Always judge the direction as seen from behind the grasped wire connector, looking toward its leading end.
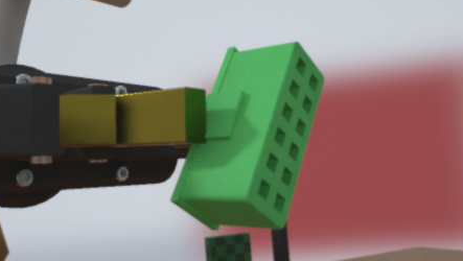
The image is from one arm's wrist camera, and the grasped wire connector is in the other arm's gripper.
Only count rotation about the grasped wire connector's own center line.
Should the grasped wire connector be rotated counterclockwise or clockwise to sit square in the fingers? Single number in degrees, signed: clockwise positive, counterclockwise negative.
30
